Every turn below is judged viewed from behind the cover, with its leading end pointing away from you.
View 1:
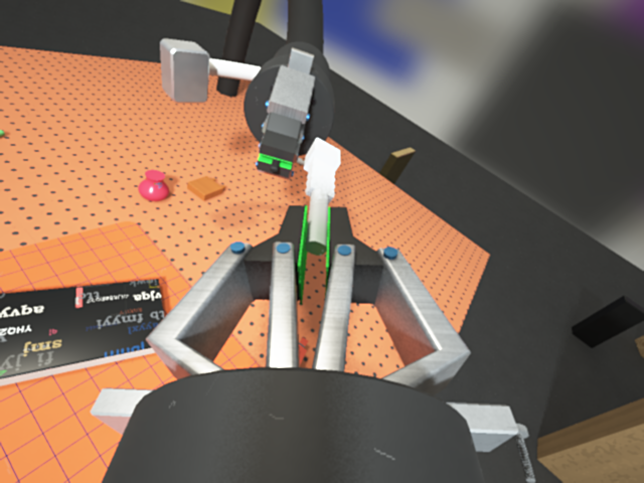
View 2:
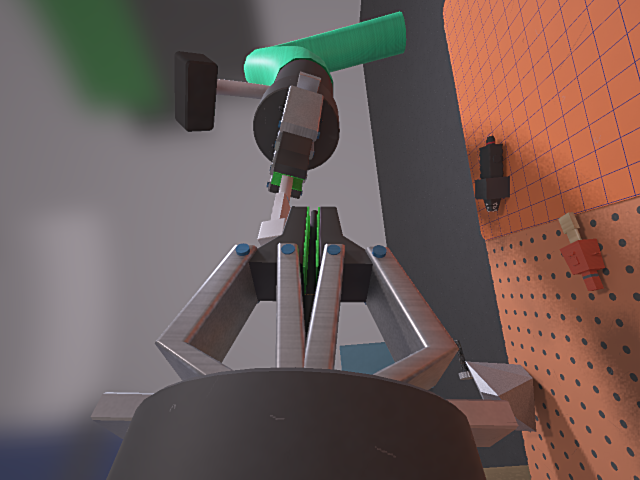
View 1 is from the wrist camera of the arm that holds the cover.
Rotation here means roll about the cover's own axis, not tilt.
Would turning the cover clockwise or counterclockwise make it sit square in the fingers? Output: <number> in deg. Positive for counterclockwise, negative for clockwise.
29
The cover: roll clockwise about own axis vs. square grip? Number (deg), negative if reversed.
29
